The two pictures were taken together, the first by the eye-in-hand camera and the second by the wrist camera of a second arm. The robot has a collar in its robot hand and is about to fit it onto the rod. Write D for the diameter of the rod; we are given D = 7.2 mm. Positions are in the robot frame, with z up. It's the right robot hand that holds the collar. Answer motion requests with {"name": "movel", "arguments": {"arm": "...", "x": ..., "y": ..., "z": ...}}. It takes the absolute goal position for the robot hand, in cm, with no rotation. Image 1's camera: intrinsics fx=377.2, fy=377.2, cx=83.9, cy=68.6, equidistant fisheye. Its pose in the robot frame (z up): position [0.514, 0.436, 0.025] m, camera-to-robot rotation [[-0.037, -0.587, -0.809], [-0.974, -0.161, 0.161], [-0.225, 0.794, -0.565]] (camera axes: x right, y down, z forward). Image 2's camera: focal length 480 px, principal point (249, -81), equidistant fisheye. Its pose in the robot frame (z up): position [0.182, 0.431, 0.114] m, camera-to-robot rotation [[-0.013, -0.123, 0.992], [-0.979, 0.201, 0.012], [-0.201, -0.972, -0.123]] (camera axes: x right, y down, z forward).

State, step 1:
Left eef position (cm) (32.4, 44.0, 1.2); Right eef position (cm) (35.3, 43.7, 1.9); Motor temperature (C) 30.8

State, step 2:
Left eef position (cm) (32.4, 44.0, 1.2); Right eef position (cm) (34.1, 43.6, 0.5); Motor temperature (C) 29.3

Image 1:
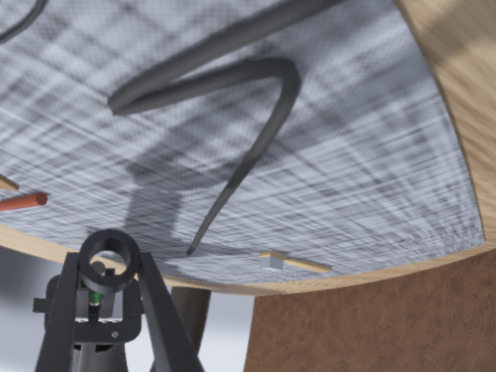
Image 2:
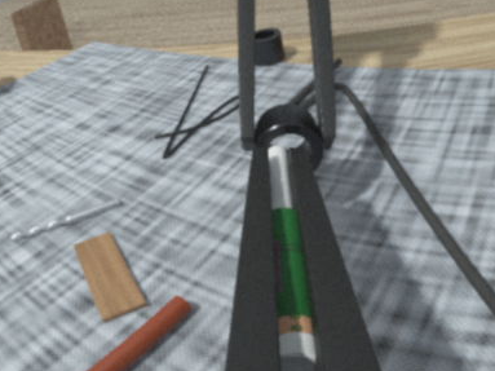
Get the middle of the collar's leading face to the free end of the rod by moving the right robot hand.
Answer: {"name": "movel", "arguments": {"arm": "right", "x": 34.1, "y": 44.0, "z": 0.6}}
